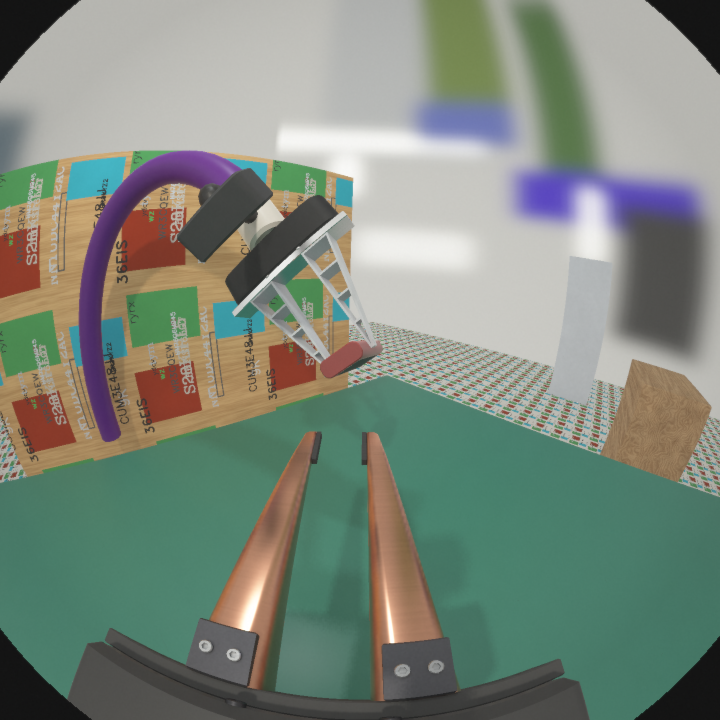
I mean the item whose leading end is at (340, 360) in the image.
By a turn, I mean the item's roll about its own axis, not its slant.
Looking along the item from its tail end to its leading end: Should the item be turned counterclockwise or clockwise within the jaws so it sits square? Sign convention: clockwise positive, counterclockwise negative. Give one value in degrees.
2
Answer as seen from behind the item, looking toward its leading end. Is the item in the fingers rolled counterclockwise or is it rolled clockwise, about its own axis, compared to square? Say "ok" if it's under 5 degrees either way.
ok
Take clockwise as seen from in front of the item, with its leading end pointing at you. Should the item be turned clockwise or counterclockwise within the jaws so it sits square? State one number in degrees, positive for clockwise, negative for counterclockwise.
-2
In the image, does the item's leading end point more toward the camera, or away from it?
Toward
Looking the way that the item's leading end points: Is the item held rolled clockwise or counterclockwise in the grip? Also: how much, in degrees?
Counterclockwise, 2 degrees
